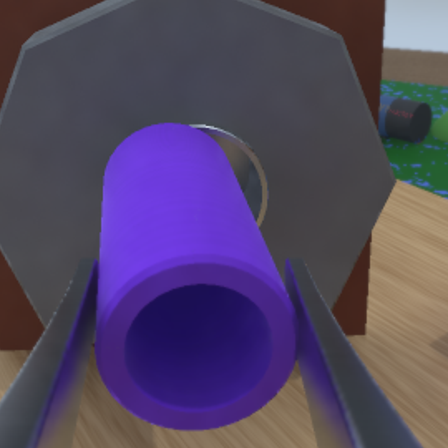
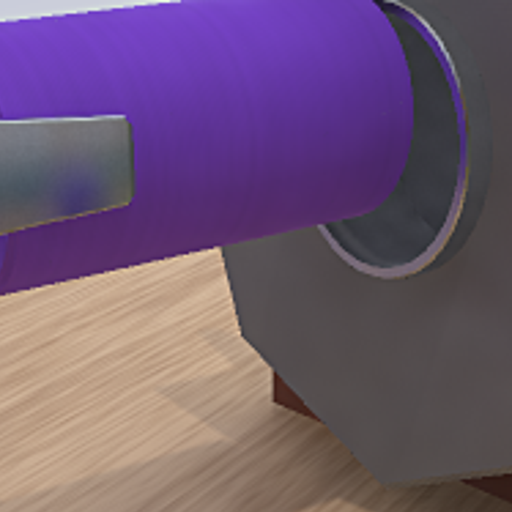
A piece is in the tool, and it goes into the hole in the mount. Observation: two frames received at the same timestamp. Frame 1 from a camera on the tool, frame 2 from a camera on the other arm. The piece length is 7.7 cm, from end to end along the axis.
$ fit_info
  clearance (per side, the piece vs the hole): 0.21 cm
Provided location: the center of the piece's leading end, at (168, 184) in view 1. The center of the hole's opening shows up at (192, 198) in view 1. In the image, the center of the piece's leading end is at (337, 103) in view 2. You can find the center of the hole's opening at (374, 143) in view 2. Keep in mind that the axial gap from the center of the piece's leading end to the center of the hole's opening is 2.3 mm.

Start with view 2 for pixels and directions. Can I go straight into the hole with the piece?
Not yet. Shift the piece 7 mm down in the image and 6 mm towards the camera. Then push it straight in.
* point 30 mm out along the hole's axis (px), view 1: (203, 244)
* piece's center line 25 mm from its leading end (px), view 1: (175, 222)
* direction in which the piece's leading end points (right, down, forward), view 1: [-0.05, -0.27, 0.96]
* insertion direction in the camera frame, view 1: [-0.03, -0.25, 0.97]
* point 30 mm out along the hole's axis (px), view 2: (236, 164)
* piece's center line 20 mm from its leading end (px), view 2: (247, 119)
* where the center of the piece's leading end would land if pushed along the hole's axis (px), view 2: (347, 102)
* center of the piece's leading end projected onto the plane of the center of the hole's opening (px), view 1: (167, 181)

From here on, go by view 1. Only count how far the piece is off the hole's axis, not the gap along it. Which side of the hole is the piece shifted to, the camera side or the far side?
The camera side, 7 mm.
